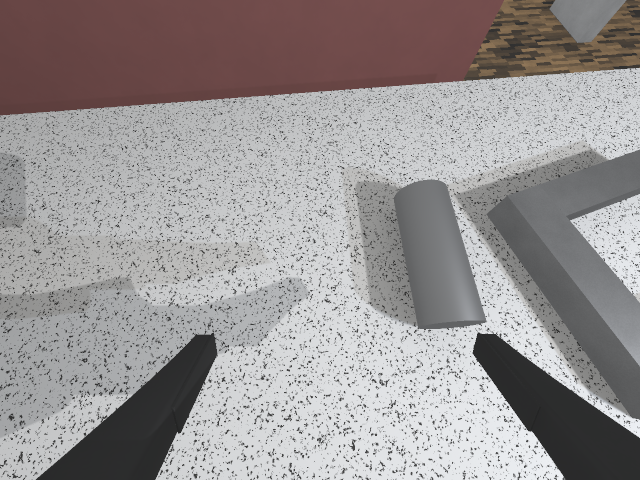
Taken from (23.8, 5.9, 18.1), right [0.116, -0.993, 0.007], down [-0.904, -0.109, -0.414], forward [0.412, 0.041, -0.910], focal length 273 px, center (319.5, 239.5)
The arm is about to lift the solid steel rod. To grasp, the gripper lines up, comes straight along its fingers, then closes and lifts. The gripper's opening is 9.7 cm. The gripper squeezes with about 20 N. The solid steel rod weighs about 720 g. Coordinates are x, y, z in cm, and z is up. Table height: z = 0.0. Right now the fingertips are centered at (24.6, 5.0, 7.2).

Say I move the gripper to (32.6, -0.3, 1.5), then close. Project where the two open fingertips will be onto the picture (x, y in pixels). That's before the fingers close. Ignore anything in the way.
(353, 235) and (496, 235)

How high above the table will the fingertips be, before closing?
1.5 cm

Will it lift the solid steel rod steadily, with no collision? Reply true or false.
true

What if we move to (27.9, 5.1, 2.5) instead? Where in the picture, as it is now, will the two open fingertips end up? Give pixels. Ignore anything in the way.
(257, 288) and (423, 288)

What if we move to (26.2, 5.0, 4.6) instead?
(243, 312) and (442, 312)

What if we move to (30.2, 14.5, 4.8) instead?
(90, 217) and (265, 218)

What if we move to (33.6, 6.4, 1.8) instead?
(257, 209) and (397, 209)

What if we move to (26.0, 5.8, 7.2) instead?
(204, 303) and (448, 303)

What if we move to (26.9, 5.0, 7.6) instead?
(228, 282) and (473, 282)

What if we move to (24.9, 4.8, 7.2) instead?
(222, 336) and (478, 335)

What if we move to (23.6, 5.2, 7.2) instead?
(202, 374) and (473, 373)
